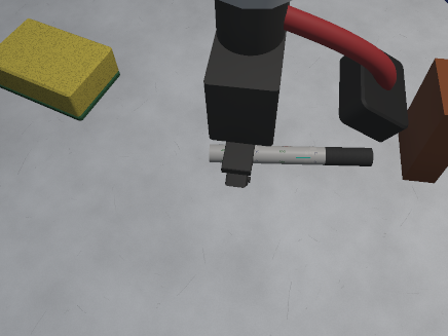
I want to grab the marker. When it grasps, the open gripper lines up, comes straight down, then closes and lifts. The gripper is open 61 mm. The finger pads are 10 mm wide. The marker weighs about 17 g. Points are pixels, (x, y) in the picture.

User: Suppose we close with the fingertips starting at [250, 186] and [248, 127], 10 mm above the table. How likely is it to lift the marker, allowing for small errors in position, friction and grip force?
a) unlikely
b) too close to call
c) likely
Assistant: b
